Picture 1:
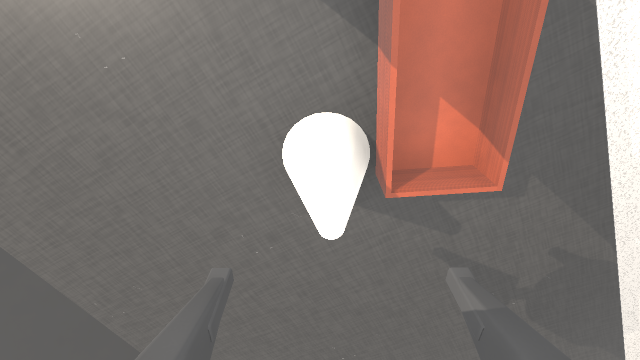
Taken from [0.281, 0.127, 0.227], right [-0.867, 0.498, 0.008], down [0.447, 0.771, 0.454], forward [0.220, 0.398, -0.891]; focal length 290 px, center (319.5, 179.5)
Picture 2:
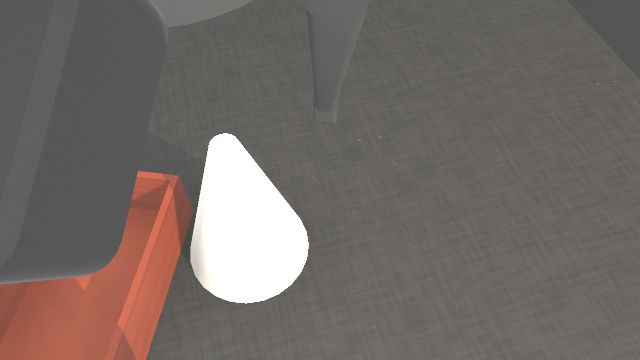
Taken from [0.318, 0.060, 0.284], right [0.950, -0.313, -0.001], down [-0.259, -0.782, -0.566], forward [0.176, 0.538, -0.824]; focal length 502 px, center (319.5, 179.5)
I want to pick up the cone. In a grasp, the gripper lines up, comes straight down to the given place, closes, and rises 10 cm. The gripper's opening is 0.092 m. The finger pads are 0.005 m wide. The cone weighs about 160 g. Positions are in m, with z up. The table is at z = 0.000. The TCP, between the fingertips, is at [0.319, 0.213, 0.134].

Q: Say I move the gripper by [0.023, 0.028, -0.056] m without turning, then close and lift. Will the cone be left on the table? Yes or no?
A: Yes
